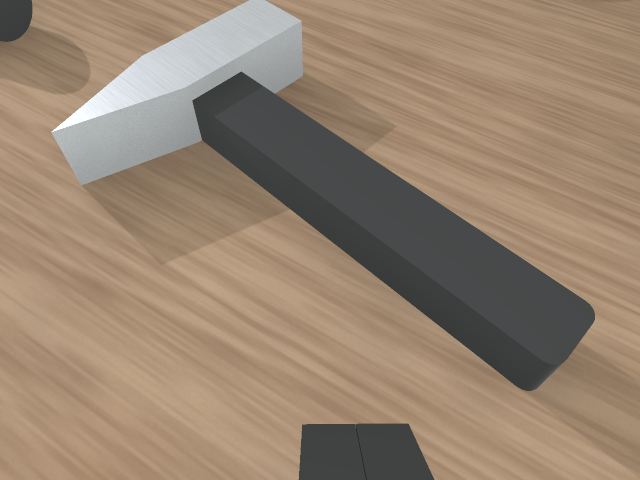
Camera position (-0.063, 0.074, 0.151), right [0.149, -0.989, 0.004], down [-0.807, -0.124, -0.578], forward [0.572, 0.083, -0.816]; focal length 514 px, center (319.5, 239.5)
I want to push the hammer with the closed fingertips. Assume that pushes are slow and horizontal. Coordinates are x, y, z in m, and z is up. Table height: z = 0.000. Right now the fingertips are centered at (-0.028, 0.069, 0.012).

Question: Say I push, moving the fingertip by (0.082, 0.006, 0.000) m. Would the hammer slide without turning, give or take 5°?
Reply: No.

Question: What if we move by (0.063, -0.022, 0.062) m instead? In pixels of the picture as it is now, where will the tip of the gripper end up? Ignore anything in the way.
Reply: (500, 97)

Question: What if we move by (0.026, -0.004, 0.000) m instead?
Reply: (378, 350)
